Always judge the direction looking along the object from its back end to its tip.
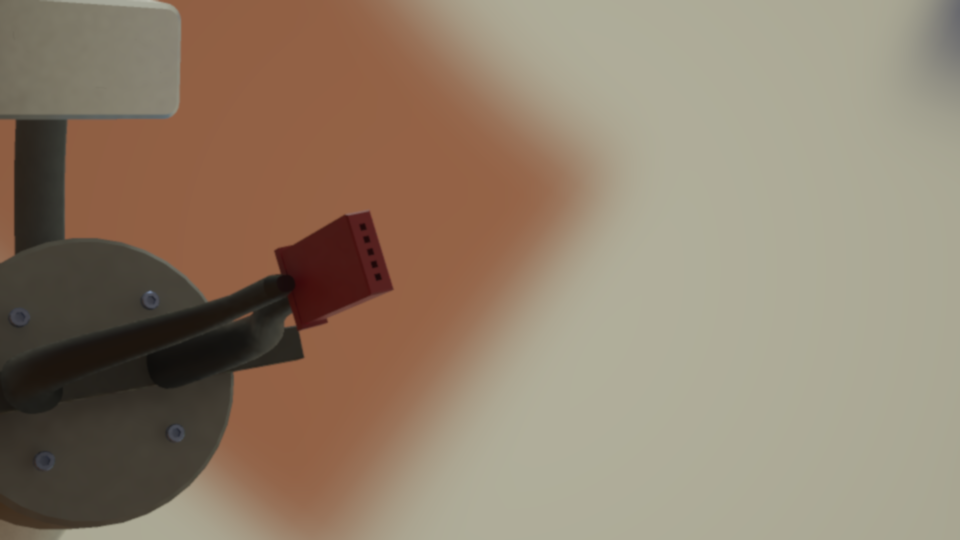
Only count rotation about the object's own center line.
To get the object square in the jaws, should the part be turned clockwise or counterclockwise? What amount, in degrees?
counterclockwise, 5°

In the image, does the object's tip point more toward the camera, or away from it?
toward

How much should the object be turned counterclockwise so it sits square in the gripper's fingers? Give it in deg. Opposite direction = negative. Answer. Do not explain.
5
